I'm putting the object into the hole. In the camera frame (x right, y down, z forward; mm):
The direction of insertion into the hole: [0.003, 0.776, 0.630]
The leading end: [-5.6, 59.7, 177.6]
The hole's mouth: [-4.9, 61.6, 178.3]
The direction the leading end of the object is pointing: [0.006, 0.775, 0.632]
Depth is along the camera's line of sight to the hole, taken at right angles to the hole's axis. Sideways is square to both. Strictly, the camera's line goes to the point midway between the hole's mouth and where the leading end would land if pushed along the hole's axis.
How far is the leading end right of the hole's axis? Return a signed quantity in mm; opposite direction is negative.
-1
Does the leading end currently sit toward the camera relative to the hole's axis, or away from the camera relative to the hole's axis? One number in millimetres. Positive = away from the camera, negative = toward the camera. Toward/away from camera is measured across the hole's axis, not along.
1
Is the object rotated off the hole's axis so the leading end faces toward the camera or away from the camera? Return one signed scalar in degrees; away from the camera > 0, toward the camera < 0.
0
